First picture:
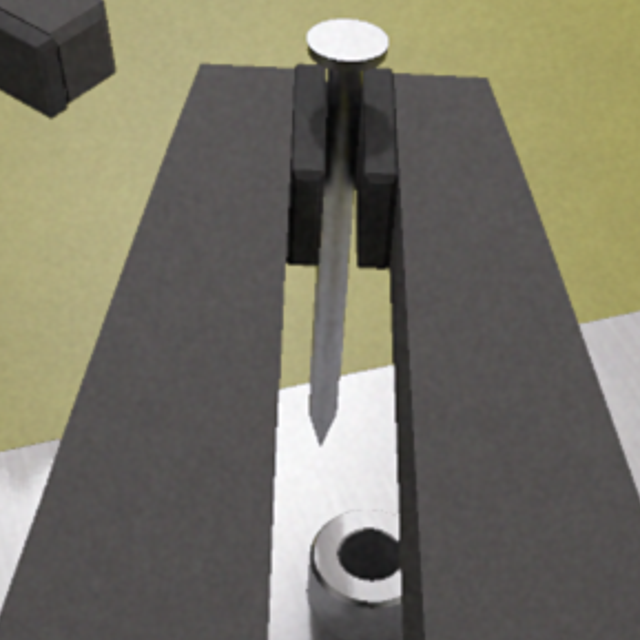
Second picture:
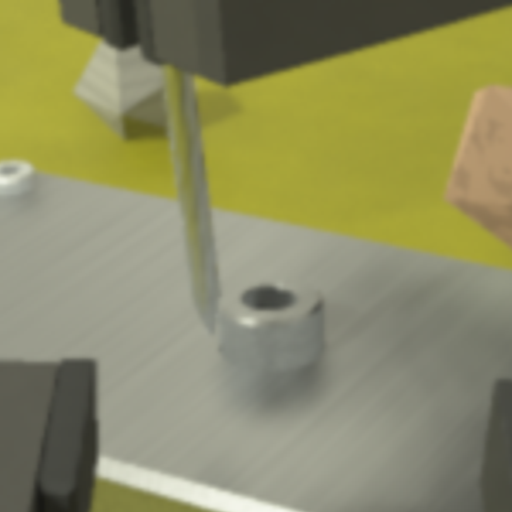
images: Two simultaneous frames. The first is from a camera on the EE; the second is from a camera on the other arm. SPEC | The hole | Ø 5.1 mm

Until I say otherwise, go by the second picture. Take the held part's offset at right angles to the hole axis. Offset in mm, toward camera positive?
9.5 mm
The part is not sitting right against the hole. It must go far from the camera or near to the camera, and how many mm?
Far from the camera, by 9.5 mm.
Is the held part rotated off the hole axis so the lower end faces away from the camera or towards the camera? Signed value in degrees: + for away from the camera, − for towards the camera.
2
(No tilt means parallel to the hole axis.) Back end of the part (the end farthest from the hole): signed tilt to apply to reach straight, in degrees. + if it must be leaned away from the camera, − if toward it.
2°
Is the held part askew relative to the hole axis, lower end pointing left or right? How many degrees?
right, 3 degrees
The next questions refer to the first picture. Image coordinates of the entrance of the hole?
(370, 554)
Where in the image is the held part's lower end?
(320, 445)
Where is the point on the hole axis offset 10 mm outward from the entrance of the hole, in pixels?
(379, 471)
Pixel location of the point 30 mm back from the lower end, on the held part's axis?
(340, 151)
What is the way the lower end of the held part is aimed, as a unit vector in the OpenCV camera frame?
[-0.06, 0.82, 0.56]
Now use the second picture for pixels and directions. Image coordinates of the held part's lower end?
(211, 335)
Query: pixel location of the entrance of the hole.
(270, 297)
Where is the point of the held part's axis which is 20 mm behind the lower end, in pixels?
(183, 121)
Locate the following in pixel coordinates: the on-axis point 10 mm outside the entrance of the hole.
(265, 196)
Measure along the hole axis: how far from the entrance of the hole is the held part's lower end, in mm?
1.3 mm
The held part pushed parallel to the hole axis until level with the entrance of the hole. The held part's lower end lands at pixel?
(212, 349)
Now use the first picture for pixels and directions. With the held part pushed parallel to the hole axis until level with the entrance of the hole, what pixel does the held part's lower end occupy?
(319, 456)
